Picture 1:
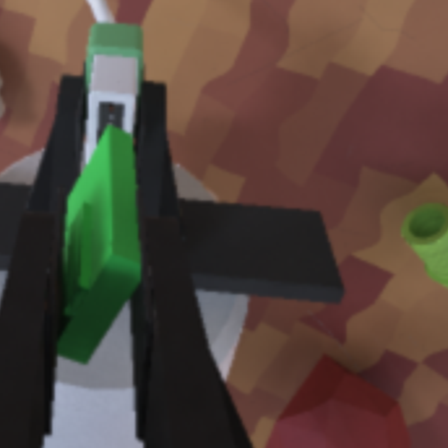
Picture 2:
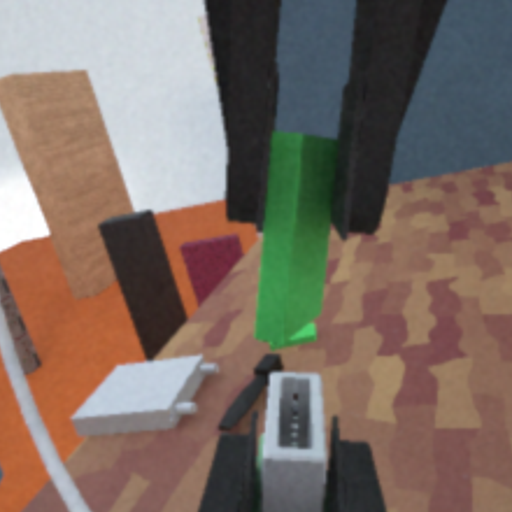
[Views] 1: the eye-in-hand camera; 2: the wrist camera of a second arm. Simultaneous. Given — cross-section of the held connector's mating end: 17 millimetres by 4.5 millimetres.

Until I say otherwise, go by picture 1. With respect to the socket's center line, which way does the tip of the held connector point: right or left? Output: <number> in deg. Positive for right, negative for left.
-3

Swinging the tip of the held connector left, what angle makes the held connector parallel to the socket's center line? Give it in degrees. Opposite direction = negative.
-3
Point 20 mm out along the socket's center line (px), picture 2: (302, 287)
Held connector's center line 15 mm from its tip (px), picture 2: (299, 230)

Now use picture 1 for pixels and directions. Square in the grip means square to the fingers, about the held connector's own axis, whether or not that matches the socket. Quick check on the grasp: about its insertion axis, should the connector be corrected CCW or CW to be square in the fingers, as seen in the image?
CCW

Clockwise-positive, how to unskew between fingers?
-23°
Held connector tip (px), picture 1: (99, 166)

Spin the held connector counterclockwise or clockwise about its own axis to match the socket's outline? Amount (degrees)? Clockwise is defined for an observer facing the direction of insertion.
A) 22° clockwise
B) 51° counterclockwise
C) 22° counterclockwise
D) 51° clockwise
C
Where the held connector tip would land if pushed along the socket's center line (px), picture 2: (287, 393)
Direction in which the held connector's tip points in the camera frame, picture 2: [-0.09, 0.98, 0.17]
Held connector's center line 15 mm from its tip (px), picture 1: (98, 230)
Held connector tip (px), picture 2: (290, 326)
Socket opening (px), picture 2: (295, 409)
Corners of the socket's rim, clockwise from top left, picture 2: (281, 376), (310, 378), (313, 449), (276, 447)

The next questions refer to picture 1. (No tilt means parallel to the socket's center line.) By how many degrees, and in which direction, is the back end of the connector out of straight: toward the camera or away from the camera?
7°, toward the camera

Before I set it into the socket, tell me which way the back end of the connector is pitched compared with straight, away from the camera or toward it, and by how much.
Toward the camera by 7°
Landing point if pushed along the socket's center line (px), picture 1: (103, 121)

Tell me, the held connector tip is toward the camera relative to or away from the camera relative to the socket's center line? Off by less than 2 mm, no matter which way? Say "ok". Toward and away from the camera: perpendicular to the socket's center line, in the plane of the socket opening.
Toward
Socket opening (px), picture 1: (109, 138)

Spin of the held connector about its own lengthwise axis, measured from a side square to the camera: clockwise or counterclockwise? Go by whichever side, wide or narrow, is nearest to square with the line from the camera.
Clockwise
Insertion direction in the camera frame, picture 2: [-0.04, 0.96, 0.29]

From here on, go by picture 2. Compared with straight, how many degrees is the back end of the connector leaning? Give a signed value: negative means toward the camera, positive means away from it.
+7°

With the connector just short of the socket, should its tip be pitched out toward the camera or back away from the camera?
Back away from the camera

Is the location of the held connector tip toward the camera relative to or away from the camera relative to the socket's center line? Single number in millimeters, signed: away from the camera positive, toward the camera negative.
4.1

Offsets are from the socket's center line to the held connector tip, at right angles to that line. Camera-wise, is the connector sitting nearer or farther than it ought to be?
farther
